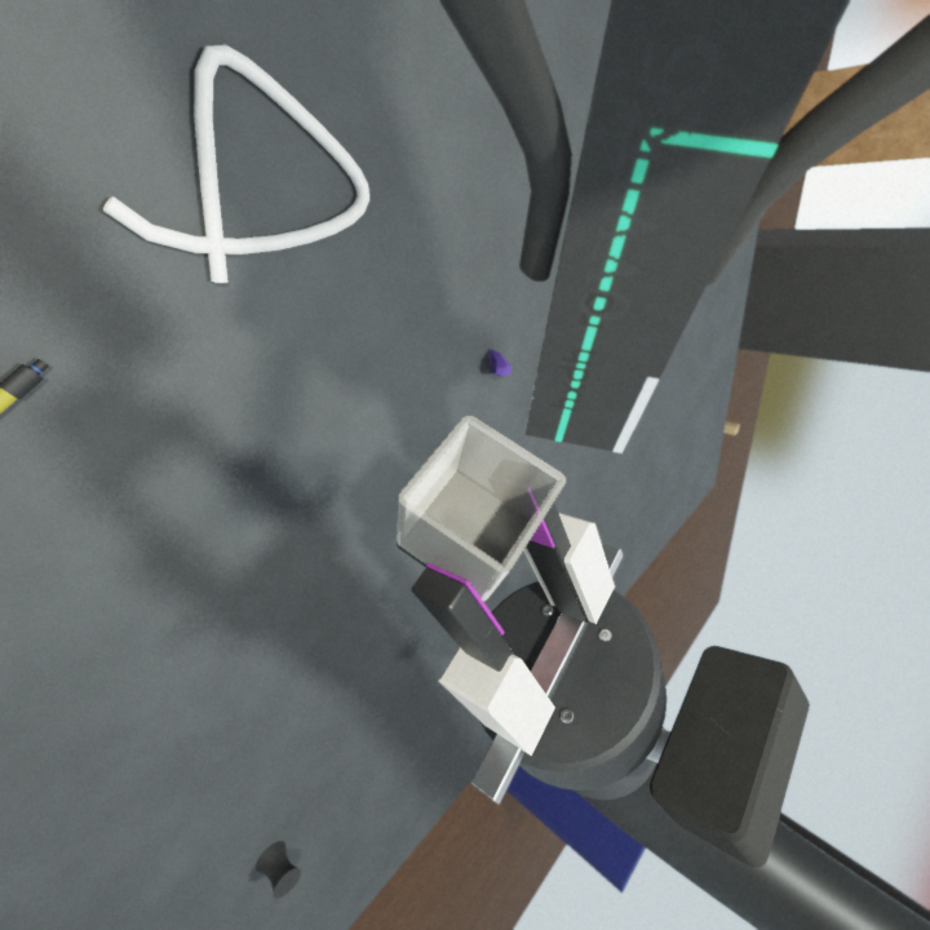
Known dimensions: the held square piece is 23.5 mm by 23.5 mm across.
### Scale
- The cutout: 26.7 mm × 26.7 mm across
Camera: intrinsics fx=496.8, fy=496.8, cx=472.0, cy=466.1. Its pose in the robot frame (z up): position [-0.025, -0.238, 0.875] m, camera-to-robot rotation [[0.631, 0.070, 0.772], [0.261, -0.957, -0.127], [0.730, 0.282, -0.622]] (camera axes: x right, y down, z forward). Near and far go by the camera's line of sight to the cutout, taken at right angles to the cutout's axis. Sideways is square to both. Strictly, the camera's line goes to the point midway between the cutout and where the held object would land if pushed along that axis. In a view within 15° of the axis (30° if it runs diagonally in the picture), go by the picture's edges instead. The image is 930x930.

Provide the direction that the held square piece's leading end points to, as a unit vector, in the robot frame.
[0.67, -0.63, -0.40]
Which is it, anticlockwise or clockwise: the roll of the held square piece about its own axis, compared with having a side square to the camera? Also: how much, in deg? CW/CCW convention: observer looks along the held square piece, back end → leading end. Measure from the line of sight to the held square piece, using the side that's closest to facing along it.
anticlockwise, 8.3 deg
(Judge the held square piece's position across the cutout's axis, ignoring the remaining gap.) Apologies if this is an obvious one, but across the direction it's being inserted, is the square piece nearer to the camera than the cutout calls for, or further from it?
further
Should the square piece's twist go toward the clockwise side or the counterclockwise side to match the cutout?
clockwise
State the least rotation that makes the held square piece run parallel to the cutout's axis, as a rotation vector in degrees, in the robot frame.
[6, 6, 0]
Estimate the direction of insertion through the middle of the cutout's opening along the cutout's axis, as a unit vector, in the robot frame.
[0.61, -0.59, -0.53]
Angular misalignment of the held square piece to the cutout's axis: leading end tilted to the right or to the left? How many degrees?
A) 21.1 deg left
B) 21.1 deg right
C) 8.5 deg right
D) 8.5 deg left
C
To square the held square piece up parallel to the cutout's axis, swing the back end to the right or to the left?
right
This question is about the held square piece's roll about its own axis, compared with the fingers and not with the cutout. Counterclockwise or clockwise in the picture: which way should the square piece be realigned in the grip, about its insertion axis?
counterclockwise
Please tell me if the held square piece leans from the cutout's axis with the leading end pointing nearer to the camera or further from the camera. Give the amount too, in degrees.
nearer, 1.3 deg
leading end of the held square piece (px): (577, 407)
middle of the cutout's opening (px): (485, 488)
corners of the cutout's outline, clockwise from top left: (469, 421), (558, 479), (503, 564), (406, 498)
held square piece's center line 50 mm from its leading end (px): (639, 219)
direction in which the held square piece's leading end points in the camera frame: [-0.03, 0.54, 0.84]
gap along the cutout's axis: 6.7 mm
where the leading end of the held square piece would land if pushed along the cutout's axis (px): (569, 421)
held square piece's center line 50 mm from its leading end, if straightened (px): (679, 238)
